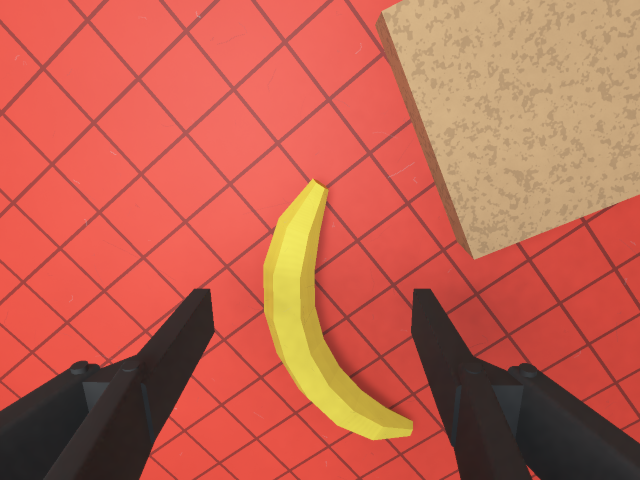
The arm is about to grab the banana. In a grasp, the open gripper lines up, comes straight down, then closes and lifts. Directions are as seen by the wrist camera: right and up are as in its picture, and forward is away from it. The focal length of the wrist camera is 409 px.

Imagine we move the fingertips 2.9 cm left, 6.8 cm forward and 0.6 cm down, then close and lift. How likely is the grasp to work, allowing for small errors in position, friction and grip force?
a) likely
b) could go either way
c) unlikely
b
